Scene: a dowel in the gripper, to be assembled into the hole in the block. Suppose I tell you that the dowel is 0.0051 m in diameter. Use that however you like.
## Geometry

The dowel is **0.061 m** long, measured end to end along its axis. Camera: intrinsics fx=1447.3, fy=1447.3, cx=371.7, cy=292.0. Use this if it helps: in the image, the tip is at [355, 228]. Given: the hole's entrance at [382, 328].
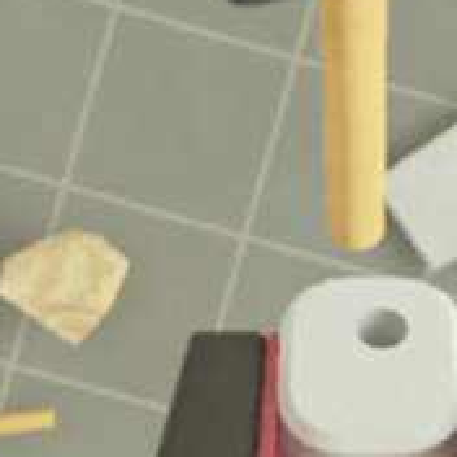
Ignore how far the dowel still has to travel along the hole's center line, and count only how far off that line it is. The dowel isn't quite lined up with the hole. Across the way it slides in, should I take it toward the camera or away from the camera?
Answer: away
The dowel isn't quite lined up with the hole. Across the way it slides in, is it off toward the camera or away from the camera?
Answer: toward
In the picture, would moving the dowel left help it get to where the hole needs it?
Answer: No
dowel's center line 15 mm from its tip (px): [353, 107]
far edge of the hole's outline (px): [381, 307]
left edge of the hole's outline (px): [355, 328]
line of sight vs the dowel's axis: 42.8°
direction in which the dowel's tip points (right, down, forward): [0.00, 0.65, 0.76]
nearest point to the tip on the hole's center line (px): [383, 192]
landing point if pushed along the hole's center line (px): [357, 362]
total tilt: 0.0°
